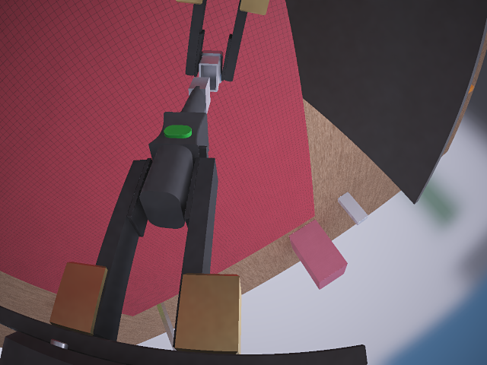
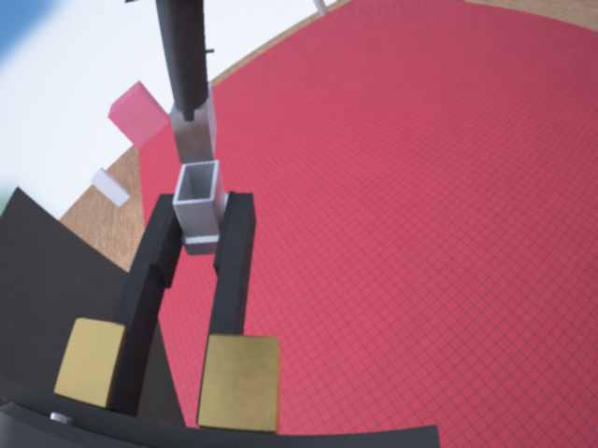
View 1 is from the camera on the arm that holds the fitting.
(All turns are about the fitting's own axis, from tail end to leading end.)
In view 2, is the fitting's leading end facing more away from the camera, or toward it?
Away
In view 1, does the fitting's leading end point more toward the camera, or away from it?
Away
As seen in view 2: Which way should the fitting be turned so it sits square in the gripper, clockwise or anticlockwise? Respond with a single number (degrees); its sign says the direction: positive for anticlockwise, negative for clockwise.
+4
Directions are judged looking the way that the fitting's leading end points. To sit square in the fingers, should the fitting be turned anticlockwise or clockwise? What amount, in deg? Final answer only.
Anticlockwise, 4°
